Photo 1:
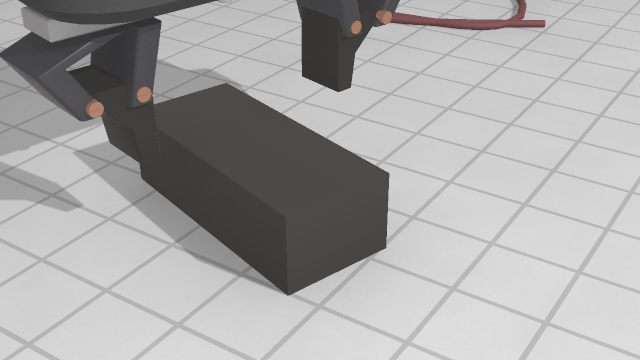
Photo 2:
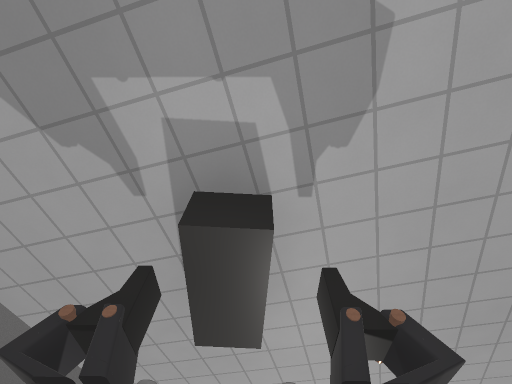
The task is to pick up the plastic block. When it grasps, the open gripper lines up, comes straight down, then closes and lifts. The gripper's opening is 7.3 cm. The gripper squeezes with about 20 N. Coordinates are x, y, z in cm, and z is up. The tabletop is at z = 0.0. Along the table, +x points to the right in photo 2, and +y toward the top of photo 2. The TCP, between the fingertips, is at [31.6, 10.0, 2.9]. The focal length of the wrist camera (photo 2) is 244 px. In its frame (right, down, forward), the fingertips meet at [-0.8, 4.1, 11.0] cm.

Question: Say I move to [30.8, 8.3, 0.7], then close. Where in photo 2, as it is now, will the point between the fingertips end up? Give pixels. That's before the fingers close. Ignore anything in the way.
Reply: [227, 270]

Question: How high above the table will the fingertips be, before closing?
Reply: 0.7 cm

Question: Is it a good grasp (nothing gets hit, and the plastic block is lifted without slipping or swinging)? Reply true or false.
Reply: true
